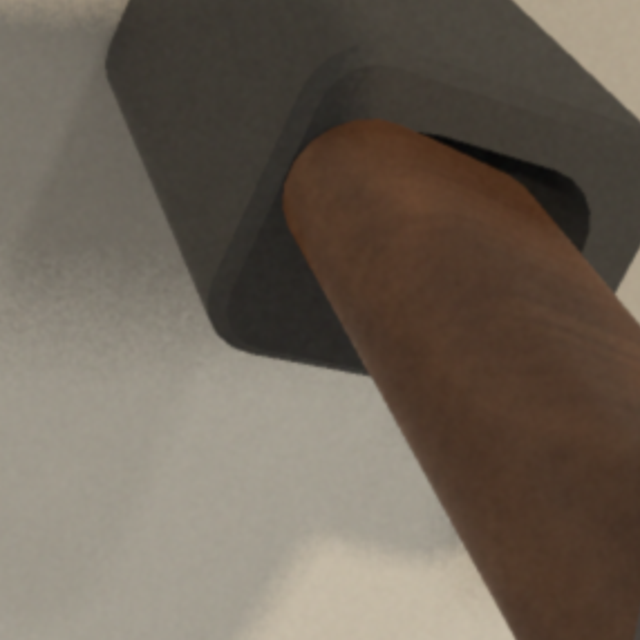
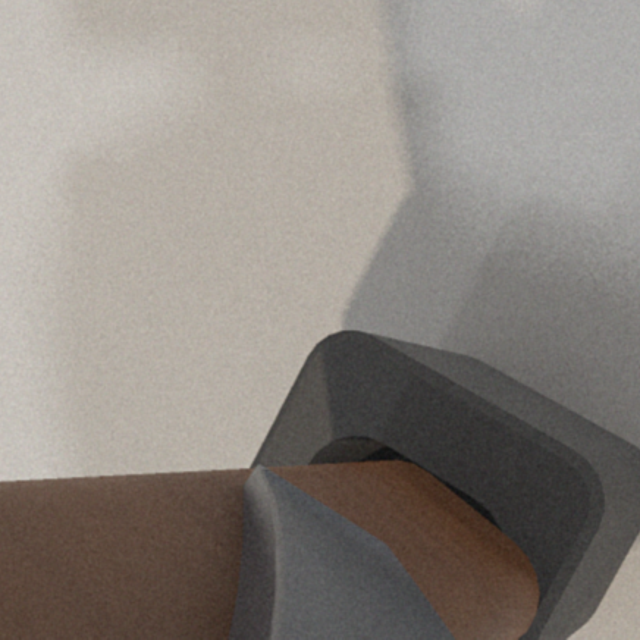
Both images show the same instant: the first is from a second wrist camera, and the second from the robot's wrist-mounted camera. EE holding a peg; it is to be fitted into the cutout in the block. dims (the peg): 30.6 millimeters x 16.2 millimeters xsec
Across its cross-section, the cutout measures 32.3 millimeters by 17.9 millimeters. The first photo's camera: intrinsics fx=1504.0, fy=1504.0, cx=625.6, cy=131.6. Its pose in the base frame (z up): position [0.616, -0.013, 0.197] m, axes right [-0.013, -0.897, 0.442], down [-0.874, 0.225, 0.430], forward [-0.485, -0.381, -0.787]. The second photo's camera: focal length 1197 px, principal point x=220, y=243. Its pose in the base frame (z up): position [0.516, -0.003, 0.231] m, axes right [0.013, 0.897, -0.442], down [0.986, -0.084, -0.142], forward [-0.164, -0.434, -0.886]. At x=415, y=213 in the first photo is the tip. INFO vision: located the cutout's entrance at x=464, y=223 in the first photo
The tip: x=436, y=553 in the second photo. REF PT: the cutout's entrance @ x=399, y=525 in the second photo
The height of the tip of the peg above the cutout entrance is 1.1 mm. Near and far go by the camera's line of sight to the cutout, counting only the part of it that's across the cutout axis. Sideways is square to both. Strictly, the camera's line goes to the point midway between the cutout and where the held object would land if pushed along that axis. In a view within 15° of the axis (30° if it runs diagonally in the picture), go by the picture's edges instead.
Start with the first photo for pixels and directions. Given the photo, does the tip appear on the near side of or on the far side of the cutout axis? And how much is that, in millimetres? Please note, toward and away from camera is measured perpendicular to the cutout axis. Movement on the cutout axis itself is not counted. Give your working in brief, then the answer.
The first photo: tip at x=415, y=213, cutout at x=464, y=223
The second photo: tip at x=436, y=553, cutout at x=399, y=525
Let g be the gap along the axis, d the offset away from the first photo's camera, and s the offset to the right in the first photo
s ≈ -3.6 mm
In the first photo it looks -3.9 mm out along the axis: 0.6 g + 0.8 d + 0.01 s = -3.9
In the second photo it looks 4.7 mm across the axis (down is positive): -0.97 d + 0.23 s = 4.7
Solving: g = 1.2 mm, d = -5.7 mm
So: Near side, 5.7 mm
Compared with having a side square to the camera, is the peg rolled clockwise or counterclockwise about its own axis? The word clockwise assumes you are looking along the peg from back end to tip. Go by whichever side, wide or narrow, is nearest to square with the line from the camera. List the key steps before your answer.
Across its tip, its midline runs from x=375, y=275 to x=456, y=151
Square to the camera, that would run from x=351, y=257 to x=478, y=170
So it's rolled about 27° counterclockwise
So: Counterclockwise
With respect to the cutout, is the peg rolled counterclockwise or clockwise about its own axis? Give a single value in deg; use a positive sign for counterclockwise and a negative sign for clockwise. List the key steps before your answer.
Across its tip, its midline runs from x=375, y=275 to x=456, y=151
Matched to the cutout, that would run from x=383, y=277 to x=448, y=147
So it's rolled about 8° clockwise
So: -8
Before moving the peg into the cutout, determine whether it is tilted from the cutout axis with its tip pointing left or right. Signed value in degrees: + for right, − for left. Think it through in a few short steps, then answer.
Tip at x=415, y=213
50 mm back along its center line: x=622, y=510
If it were straight, that would be at x=623, y=509
The difference has a component of 1.1 px left
At about 12.65 px/mm, that's 1.1 / 12.65 = 0.1 mm
Its back end leans asin(0.1 / 50) = 0° that way
So: 0
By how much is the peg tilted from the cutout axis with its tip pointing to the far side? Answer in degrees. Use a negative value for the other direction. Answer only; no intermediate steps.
0
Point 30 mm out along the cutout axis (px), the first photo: x=578, y=376
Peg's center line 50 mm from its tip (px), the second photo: x=297, y=595
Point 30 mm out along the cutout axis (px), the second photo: x=321, y=542
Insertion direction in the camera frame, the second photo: [0.44, 0.14, 0.89]
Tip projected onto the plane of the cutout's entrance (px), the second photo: x=439, y=552
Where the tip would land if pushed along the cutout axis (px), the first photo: x=412, y=208
